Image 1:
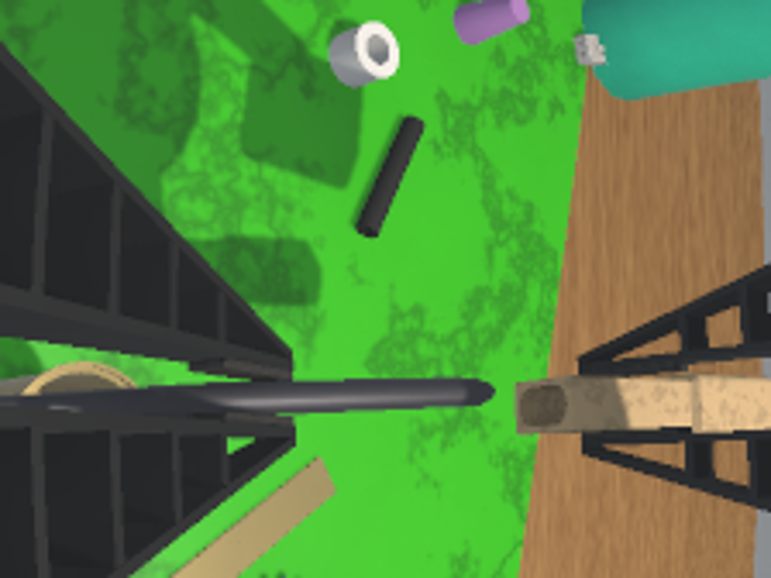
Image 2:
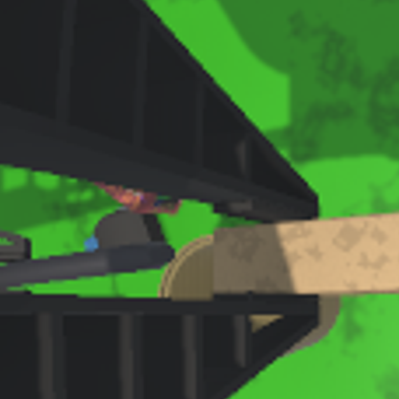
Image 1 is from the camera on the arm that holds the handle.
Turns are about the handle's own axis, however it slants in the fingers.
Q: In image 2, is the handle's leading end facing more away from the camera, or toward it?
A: Toward

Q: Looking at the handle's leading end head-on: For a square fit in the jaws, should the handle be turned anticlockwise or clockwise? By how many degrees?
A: Clockwise, 7.7°
